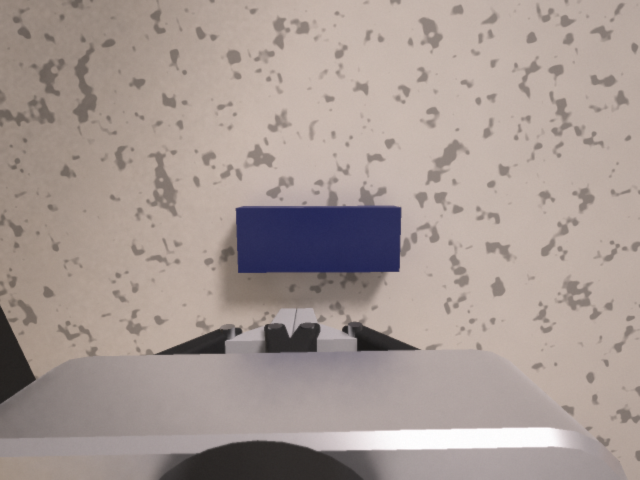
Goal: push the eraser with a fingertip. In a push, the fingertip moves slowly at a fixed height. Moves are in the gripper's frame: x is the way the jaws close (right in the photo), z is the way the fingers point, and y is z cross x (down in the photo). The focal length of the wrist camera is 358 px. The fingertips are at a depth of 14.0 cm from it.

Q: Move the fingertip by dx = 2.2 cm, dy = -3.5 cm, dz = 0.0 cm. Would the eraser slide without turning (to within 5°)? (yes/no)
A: no
